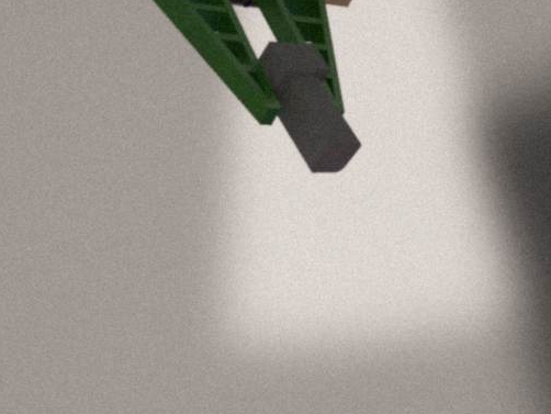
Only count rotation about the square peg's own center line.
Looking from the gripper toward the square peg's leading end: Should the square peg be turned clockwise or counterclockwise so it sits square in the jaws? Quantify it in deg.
clockwise, 5 degrees
